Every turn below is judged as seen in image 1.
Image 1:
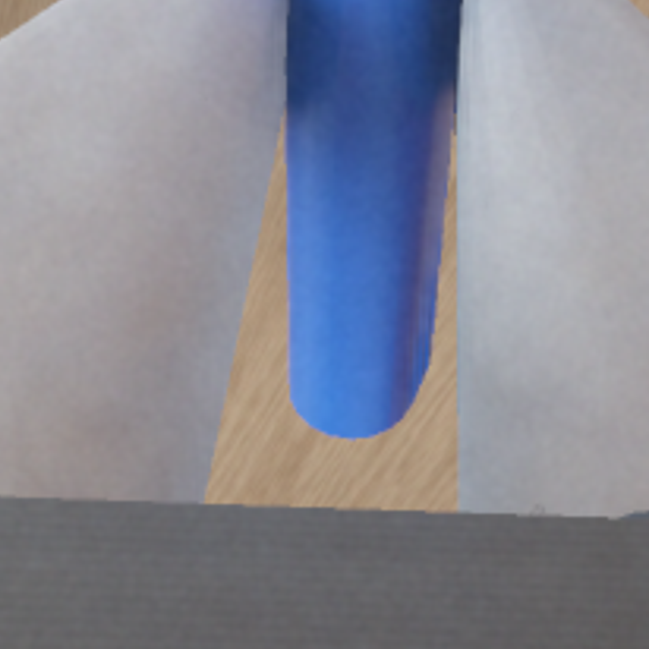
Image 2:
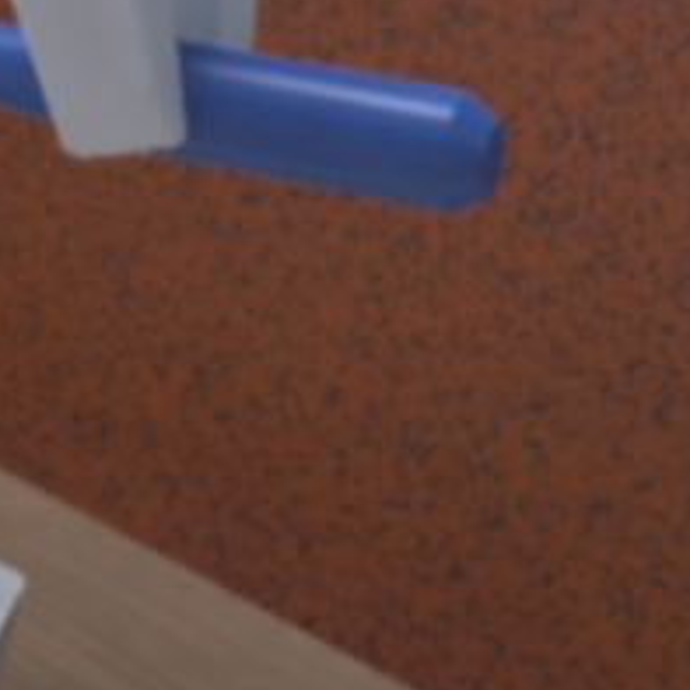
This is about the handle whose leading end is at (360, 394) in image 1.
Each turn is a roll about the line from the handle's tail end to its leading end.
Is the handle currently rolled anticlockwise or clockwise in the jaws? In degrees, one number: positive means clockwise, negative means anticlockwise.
18
